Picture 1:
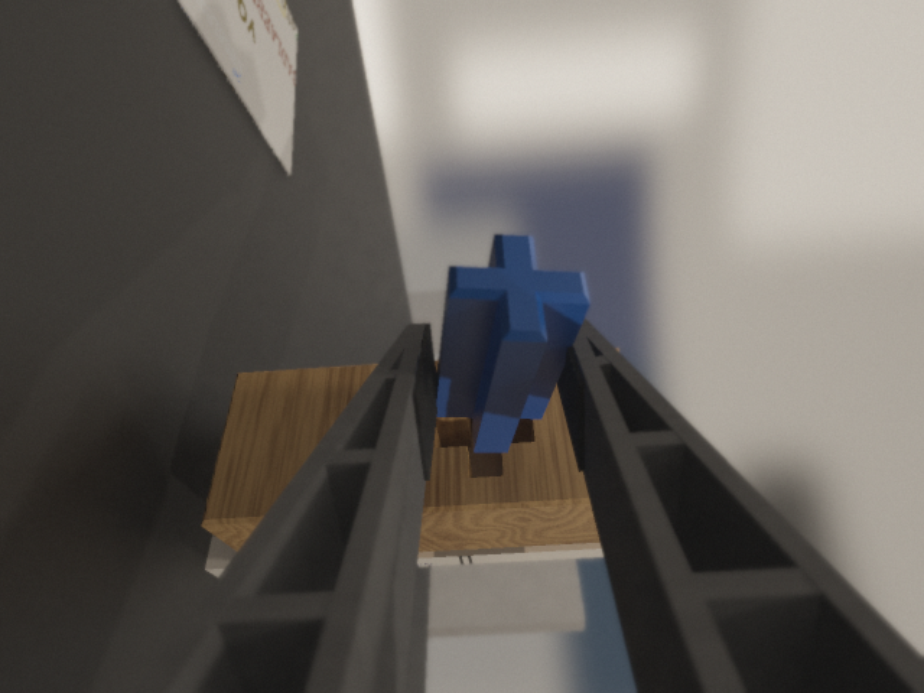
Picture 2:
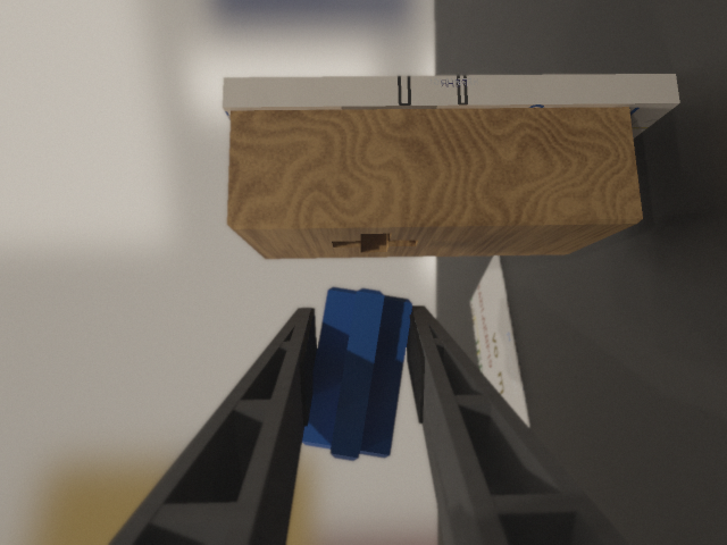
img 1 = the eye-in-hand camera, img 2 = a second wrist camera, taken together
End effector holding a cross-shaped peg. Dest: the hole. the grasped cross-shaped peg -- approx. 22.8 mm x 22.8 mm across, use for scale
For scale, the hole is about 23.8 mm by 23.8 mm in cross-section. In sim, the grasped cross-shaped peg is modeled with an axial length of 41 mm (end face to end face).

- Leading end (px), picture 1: (487, 406)
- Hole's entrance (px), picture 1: (483, 429)
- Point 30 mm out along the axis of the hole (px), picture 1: (475, 360)
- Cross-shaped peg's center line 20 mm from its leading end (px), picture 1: (500, 354)
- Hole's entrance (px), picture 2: (374, 243)
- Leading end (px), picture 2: (370, 293)
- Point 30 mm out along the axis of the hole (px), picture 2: (377, 352)
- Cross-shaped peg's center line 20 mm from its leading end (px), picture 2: (358, 367)
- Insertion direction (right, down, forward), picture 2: [-0.02, -0.99, 0.17]
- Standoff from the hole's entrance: 14 mm
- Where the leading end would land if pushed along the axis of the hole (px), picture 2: (369, 242)
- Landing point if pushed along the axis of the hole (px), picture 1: (490, 435)

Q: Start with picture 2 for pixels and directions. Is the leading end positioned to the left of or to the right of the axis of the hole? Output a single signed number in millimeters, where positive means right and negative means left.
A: -1

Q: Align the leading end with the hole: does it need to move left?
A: No

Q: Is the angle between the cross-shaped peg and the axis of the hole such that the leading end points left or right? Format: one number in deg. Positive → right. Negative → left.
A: 10

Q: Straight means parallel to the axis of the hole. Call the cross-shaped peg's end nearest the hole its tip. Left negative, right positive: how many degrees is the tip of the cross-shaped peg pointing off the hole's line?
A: 10°

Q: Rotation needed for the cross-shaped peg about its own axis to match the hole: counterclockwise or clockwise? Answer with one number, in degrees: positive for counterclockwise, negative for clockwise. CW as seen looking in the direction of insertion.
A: 0

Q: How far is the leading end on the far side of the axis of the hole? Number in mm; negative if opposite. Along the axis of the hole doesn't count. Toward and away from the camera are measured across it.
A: -2

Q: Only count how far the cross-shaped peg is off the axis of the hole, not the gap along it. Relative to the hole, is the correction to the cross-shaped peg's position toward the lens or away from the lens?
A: Away from the lens
